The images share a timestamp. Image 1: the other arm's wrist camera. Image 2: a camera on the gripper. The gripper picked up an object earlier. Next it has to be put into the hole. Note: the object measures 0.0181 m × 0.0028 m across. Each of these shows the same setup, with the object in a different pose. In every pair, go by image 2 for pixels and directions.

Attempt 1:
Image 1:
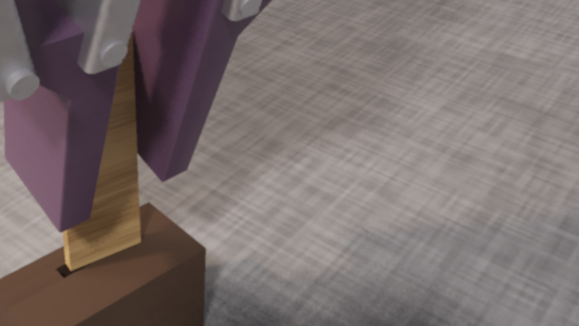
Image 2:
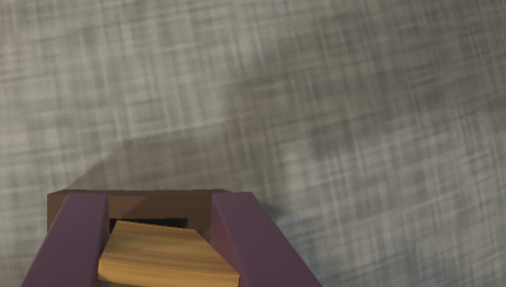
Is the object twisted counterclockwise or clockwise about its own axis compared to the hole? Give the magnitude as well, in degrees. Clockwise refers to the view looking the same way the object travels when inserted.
8 deg clockwise
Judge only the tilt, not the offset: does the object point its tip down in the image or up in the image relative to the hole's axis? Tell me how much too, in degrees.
1 deg down
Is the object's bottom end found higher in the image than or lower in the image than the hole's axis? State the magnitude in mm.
1.2 mm lower
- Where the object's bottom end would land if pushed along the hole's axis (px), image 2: [155, 231]

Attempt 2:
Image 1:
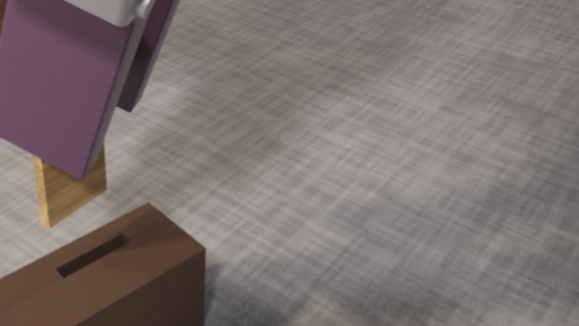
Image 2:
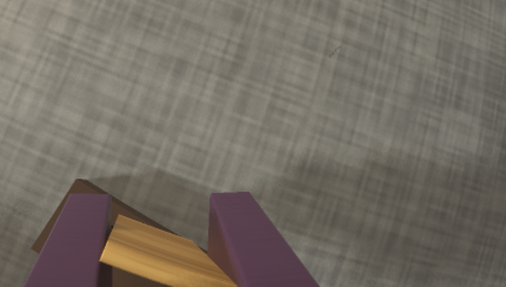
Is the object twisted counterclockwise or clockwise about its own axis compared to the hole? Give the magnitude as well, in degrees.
11 deg counterclockwise
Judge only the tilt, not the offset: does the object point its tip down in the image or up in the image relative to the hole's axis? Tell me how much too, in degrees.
0 deg
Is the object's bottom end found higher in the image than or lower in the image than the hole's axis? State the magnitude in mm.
5.5 mm higher
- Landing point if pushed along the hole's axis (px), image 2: [151, 229]
